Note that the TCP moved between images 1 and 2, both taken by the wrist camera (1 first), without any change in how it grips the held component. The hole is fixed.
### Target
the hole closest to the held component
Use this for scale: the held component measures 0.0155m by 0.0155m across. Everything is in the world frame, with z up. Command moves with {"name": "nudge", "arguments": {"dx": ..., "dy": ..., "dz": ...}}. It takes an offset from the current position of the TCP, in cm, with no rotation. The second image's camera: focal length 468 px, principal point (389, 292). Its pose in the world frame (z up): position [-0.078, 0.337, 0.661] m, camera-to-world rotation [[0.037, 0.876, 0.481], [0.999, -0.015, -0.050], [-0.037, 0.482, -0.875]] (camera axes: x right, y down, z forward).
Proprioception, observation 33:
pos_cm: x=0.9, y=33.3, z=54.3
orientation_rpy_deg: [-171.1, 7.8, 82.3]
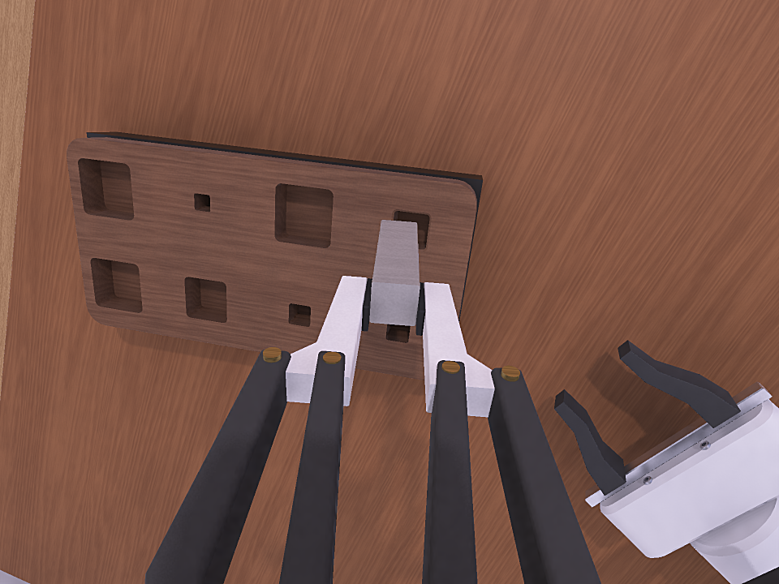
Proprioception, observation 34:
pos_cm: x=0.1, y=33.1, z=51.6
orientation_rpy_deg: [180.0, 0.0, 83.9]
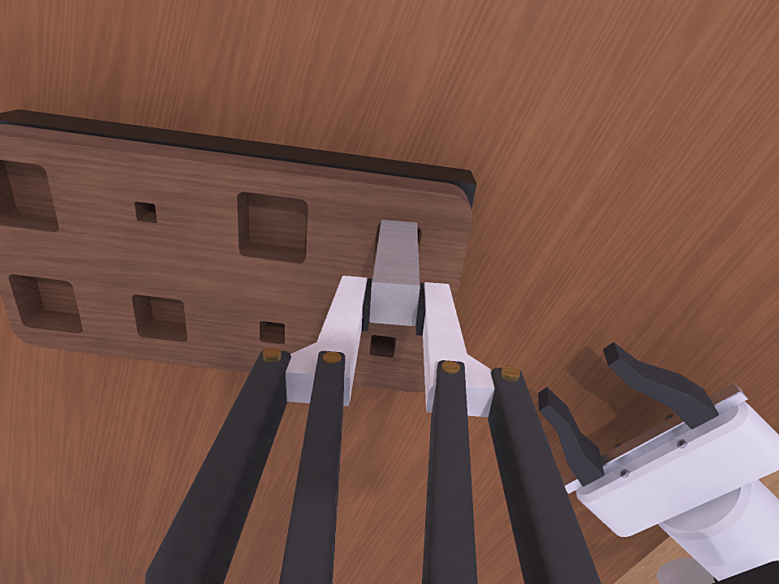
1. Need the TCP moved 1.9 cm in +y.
{"name": "nudge", "arguments": {"dx": 0.0, "dy": 1.9, "dz": 0.0}}
